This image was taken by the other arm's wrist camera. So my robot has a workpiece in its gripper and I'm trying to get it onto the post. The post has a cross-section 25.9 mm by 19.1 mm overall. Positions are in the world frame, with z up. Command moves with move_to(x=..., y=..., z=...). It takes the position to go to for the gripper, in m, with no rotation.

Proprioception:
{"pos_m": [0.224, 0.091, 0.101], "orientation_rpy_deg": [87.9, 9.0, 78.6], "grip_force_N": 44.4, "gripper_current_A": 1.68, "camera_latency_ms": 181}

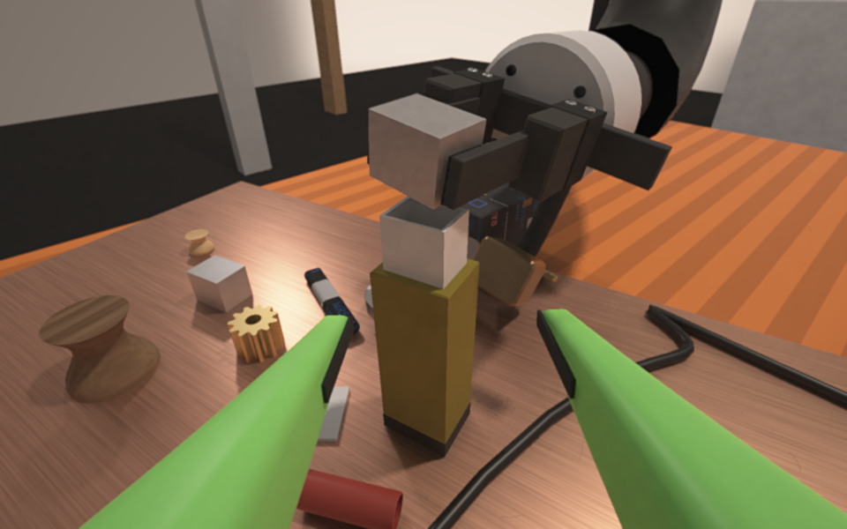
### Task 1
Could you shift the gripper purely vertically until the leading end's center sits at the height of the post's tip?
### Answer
move_to(x=0.224, y=0.091, z=0.092)
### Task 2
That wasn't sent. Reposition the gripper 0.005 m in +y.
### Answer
move_to(x=0.224, y=0.096, z=0.101)
